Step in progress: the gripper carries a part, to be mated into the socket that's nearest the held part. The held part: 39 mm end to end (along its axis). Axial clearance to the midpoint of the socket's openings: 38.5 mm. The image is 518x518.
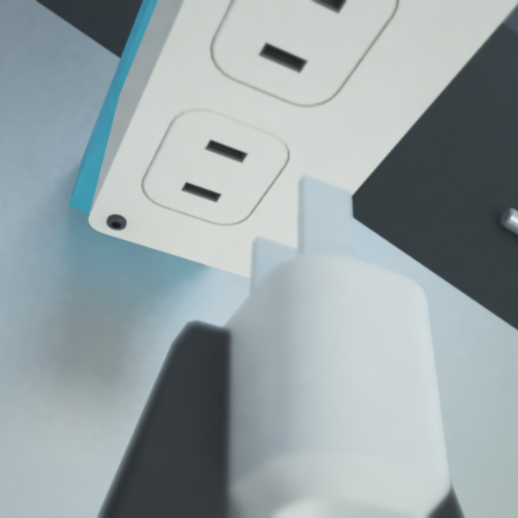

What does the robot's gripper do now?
It's lined up and straight, so guide it straight in.
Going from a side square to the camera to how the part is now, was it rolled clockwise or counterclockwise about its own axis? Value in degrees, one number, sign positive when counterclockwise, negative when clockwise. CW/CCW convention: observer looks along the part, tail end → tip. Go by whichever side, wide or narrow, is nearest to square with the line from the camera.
-27
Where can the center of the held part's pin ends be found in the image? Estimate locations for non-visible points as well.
x=299, y=215
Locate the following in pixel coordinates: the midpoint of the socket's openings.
x=301, y=28
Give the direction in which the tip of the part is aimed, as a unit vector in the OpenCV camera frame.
[0.01, -0.80, 0.60]
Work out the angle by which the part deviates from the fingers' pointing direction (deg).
0 degrees
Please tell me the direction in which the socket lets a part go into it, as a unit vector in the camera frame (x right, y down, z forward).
[0.01, -0.79, 0.61]
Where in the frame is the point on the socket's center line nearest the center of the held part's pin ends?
x=298, y=214
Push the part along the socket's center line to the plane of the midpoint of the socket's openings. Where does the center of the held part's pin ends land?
x=302, y=29
